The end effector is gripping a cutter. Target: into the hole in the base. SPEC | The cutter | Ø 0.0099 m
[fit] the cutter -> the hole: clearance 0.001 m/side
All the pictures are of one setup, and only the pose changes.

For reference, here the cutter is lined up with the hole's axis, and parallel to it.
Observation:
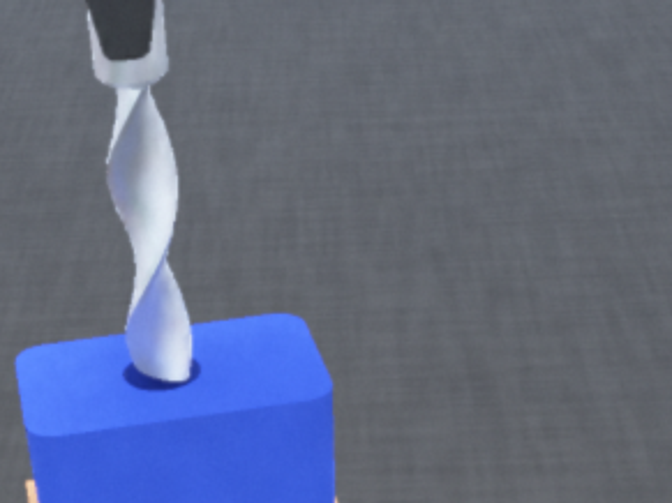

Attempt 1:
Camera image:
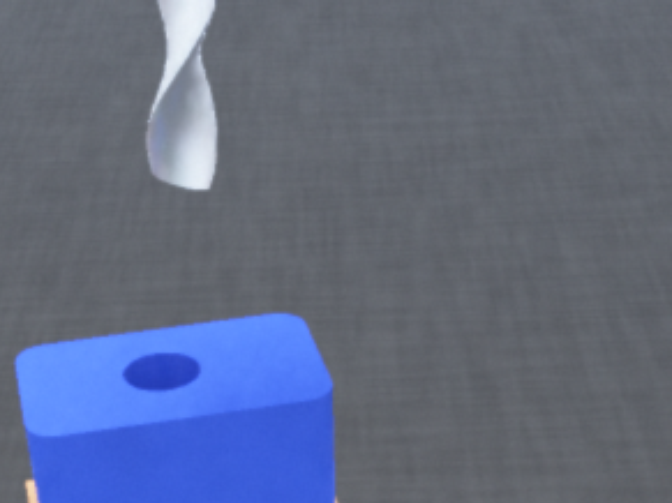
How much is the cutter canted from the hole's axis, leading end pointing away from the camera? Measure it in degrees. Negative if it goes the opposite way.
-1
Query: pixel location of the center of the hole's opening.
[162, 371]

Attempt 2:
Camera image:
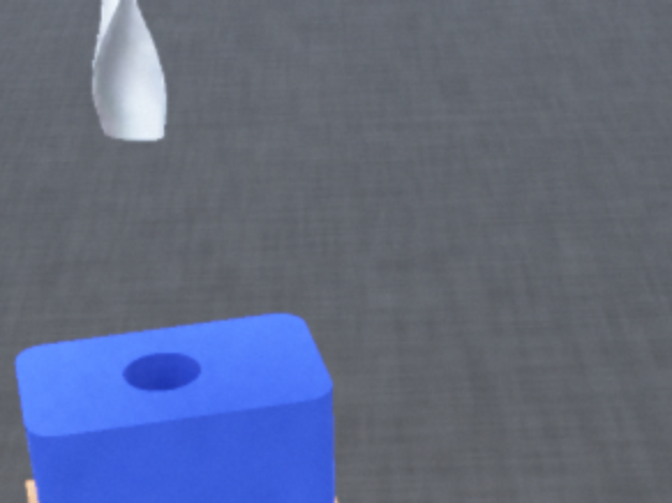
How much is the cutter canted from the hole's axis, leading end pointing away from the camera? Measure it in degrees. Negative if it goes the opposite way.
-8
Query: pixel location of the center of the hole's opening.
[162, 371]

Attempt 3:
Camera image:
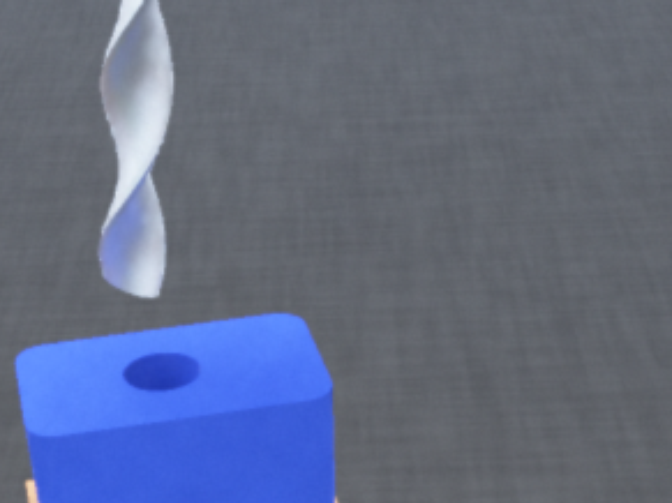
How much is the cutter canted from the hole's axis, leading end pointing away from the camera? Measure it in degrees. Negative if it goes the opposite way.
4
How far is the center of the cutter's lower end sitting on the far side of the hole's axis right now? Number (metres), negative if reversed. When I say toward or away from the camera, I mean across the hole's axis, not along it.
0.003
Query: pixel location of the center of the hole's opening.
[162, 371]

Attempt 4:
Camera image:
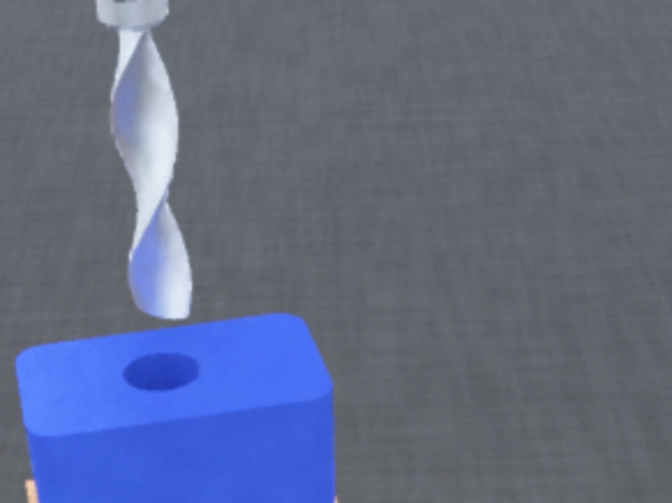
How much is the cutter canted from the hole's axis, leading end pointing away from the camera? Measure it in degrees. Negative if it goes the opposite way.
0
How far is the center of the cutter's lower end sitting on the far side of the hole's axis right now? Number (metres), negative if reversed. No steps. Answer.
0.014
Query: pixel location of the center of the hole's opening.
[162, 371]

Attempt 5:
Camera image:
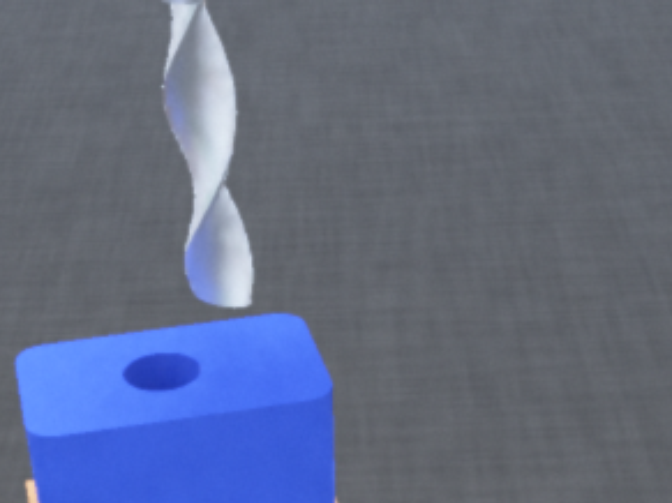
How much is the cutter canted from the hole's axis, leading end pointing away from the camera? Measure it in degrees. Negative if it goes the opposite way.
3
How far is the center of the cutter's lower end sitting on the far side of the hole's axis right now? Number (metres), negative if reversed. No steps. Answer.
0.000
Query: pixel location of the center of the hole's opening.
[162, 371]

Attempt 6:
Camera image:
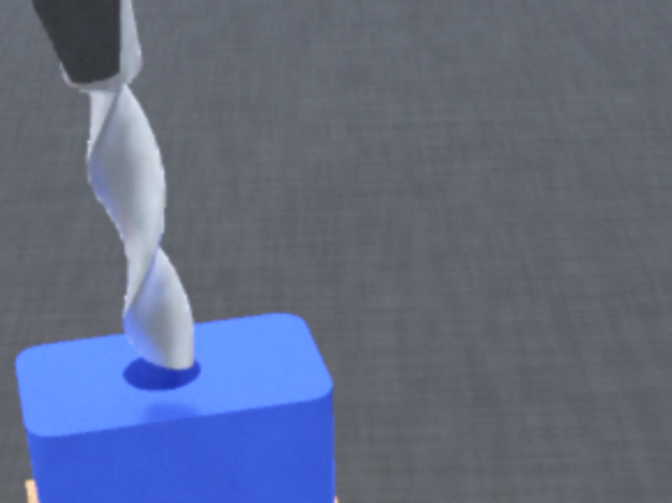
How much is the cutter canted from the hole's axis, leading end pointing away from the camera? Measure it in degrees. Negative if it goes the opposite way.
11
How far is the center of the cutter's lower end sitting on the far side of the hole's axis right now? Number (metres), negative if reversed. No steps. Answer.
-0.010
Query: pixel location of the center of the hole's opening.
[162, 371]

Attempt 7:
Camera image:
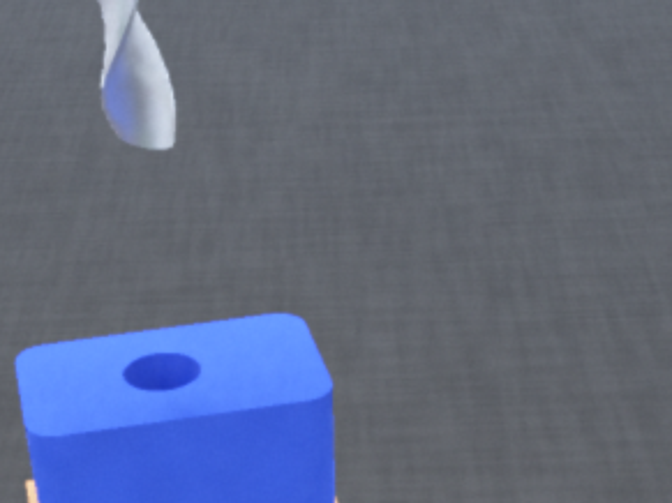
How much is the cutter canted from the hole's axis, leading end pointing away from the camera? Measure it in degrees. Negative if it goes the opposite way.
11
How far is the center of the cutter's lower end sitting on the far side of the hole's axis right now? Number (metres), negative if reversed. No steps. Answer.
0.002
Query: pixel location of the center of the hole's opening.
[162, 371]
